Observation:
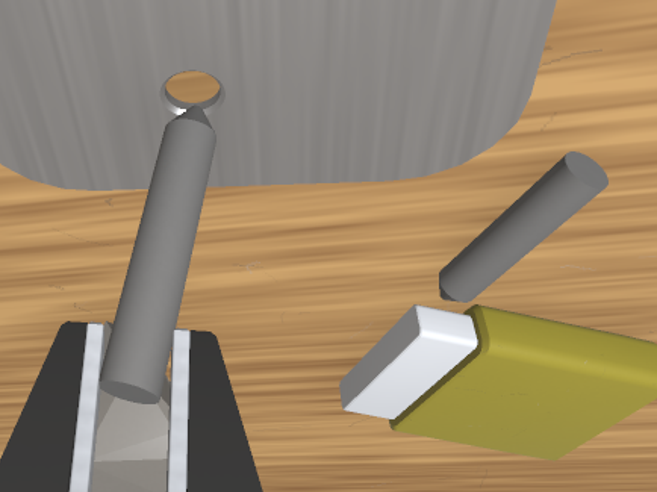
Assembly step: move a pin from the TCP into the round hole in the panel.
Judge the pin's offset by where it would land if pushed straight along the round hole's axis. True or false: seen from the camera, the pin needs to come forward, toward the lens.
True
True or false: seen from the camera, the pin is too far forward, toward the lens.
False
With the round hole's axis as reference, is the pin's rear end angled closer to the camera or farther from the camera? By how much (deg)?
farther, 10°
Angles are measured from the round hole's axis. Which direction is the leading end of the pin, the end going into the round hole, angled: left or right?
right
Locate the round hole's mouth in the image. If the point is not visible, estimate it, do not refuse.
[192, 94]
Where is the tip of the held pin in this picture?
[196, 108]
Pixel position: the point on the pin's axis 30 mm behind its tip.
[141, 338]
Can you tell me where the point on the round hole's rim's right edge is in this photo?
[220, 95]
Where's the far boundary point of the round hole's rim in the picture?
[192, 114]
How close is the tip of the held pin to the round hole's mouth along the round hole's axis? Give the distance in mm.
1.4 mm
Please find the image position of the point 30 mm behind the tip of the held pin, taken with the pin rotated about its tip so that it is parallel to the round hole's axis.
[194, 323]
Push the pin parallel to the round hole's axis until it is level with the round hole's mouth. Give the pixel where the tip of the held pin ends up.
[196, 100]
